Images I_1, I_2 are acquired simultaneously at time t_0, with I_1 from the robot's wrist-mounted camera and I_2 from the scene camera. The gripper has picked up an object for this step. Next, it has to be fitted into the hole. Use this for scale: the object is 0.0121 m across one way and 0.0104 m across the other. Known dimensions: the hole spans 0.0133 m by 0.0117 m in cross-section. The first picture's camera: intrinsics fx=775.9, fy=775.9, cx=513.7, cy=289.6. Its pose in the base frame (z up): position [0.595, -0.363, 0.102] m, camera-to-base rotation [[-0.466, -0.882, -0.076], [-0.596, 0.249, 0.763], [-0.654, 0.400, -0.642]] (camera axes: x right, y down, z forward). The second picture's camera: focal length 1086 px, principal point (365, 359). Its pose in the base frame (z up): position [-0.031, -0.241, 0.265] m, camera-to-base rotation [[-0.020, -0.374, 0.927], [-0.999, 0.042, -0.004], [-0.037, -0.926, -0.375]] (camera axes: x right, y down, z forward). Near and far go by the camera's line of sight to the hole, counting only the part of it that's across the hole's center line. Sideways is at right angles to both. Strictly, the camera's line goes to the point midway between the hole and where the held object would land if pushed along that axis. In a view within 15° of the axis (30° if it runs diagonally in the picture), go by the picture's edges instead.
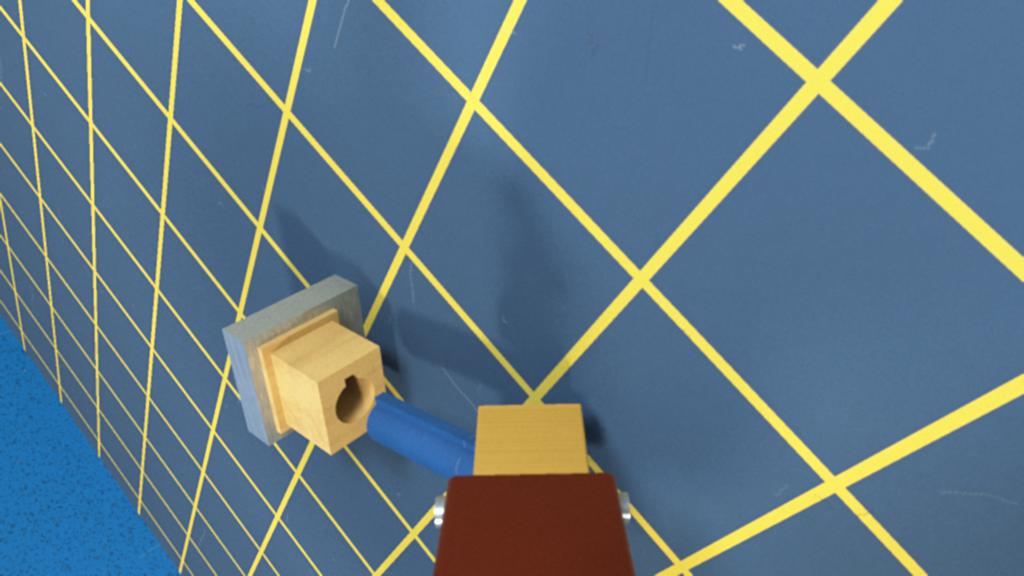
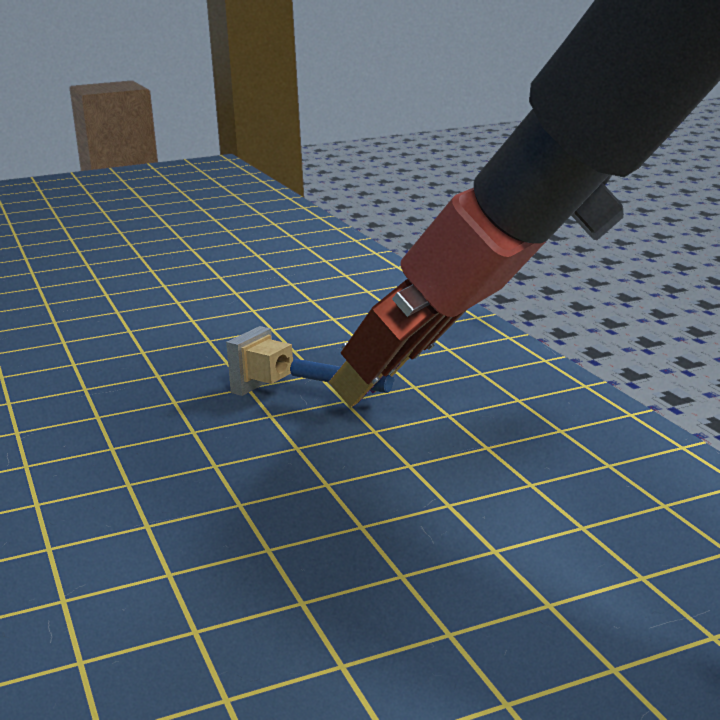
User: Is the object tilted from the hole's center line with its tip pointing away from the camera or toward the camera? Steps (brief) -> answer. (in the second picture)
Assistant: Tip at (294, 367)
50 mm back along its center line: (367, 380)
If it were straight, that would be at (362, 383)
The difference has a component of 4.4 px away from the camera
At about 0.93 px/mm, that's 4.4 / 0.93 = 4.7 mm
Its rear end leans asin(4.7 / 50) = 5° that way, so its tip points toward the camera
Answer: Toward
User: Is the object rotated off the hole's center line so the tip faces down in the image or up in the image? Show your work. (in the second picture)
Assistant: Tip at (294, 367)
50 mm back along its center line: (367, 380)
If it were straight, that would be at (362, 383)
The difference has a component of 4.5 px up in the image
At about 1.74 px/mm, that's 4.5 / 1.74 = 2.6 mm
Its rear end leans asin(2.6 / 50) = 3° that way, so its tip points down in the image
Answer: Down
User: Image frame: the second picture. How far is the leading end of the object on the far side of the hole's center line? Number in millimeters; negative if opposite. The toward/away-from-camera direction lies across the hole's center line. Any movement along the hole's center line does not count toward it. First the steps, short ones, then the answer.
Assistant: The second picture: tip at (294, 367), hole at (281, 364)
The first picture: tip at (382, 418), hole at (355, 400)
Let g be the gap along the axis, d the offset away from the second picture's camera, and s the offset downward in the second picture
s ≈ 0.2 mm
In the second picture it looks 7.7 mm out along the axis: 0.8 g + 0.6 d = 7.7
In the first picture it looks 0.1 mm across the axis (down is positive): -0.9 d - 0.44 s = 0.1
Solving: g = 9.8 mm, d = -0.2 mm
Answer: -0.2
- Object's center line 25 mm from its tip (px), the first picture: (459, 456)
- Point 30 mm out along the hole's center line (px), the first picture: (444, 456)
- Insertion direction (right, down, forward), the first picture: [-0.76, -0.32, 0.57]
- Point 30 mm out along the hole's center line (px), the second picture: (321, 373)
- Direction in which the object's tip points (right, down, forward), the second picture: [-0.88, -0.15, 0.46]
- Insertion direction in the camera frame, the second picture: [-0.82, -0.19, 0.54]
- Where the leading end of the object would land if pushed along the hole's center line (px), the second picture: (281, 364)
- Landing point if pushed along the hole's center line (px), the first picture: (355, 401)
